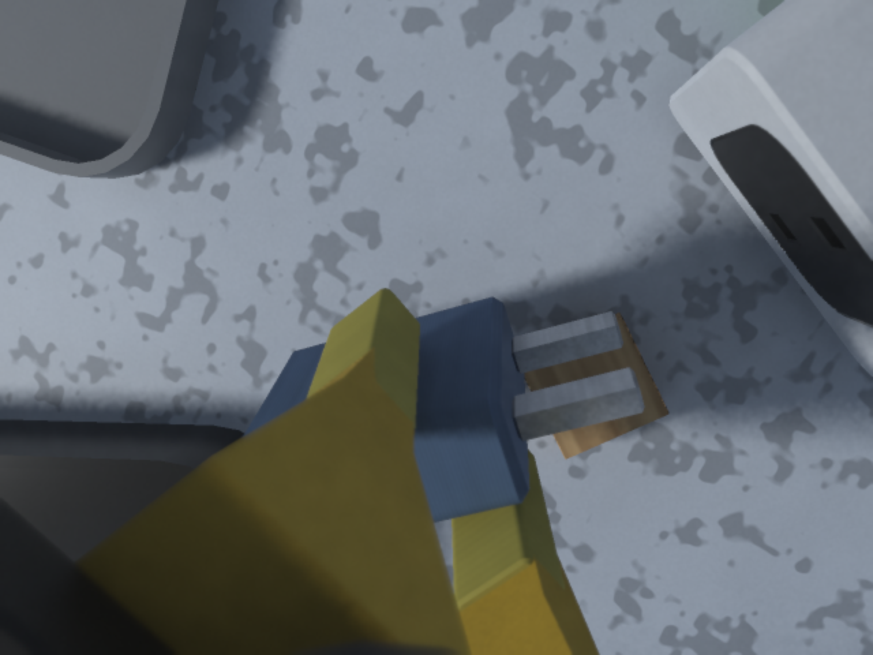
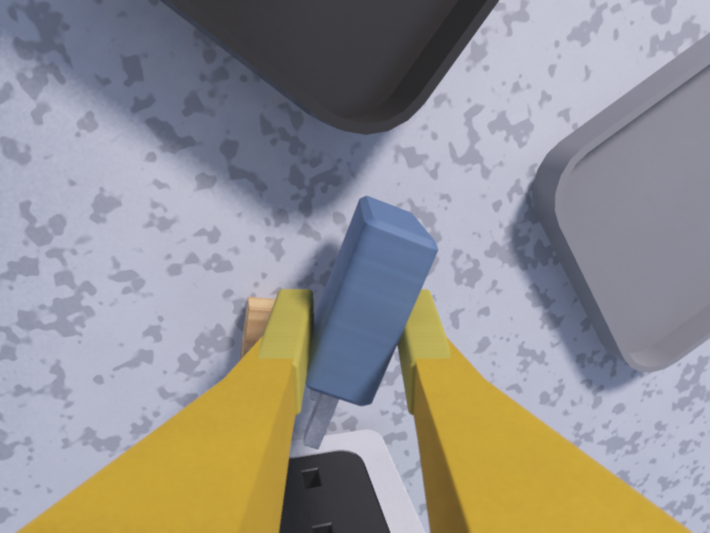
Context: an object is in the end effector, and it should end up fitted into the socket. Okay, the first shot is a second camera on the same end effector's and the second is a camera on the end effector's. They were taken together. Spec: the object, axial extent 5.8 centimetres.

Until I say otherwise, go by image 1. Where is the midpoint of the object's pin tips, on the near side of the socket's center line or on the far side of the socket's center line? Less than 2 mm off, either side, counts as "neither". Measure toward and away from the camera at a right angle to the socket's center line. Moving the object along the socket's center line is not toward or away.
neither
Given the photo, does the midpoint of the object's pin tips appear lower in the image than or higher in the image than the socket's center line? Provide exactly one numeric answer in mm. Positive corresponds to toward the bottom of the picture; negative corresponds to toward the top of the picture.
0.2
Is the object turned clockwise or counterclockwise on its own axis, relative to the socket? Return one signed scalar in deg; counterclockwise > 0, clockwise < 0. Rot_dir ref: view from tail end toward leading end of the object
-14
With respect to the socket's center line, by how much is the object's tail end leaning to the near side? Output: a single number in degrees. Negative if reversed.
4
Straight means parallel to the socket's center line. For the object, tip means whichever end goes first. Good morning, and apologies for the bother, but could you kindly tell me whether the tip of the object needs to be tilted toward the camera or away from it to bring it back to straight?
Toward
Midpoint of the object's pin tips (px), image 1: (628, 356)
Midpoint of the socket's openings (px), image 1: (802, 231)
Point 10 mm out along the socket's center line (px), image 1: (742, 273)
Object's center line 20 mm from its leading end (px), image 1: (500, 388)
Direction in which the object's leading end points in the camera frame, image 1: [0.95, -0.26, -0.19]
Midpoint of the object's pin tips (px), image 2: (313, 417)
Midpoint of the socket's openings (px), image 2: (317, 505)
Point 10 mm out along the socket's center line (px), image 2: (316, 477)
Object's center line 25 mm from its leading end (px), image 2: (346, 335)
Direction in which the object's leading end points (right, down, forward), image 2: [-0.36, 0.90, 0.23]
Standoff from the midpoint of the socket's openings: 30.1 mm
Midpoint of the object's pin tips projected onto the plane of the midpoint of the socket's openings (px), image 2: (316, 505)
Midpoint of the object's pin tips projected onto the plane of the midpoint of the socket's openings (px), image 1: (803, 232)
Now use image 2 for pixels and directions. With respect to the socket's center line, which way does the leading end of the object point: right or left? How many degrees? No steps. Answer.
21 degrees left
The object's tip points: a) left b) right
a
